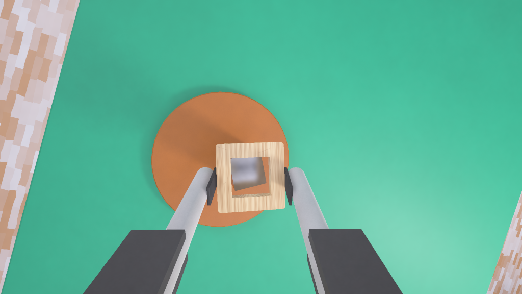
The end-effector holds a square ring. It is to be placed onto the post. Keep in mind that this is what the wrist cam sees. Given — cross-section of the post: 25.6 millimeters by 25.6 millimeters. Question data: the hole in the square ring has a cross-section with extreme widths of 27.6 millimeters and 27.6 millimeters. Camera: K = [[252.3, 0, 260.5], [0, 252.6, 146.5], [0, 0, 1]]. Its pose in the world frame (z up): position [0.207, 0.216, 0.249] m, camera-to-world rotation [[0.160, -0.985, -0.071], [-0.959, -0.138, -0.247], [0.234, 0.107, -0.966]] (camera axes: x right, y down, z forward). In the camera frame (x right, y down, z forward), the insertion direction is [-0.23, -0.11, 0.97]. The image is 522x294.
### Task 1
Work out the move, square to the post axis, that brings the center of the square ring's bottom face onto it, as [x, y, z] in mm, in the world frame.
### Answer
[0.4, -0.7, 0.0]

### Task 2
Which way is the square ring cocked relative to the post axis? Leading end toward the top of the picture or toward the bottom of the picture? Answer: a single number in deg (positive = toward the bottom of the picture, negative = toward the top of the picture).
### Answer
5

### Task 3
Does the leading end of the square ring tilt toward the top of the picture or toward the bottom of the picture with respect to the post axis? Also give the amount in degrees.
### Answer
5° down

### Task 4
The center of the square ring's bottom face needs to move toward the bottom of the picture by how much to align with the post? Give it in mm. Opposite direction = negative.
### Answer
0

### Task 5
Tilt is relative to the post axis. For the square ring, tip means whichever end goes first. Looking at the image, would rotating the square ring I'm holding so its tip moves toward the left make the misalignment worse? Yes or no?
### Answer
No

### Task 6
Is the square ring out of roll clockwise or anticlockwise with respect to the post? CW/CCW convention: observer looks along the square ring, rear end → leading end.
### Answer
clockwise

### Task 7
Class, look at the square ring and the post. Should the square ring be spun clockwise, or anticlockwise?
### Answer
anticlockwise

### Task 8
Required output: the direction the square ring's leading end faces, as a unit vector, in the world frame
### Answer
[-0.06, -0.12, -0.99]
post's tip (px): (247, 171)
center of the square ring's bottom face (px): (250, 175)
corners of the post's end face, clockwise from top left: (228, 159), (260, 152), (266, 183), (235, 191)
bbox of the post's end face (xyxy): [228, 152, 266, 191]
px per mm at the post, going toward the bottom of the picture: 1.3
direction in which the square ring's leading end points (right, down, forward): [-0.13, -0.03, 0.99]
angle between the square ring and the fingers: 17°
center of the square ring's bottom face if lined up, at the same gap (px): (251, 174)
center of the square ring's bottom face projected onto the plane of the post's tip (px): (247, 171)
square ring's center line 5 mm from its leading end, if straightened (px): (251, 176)
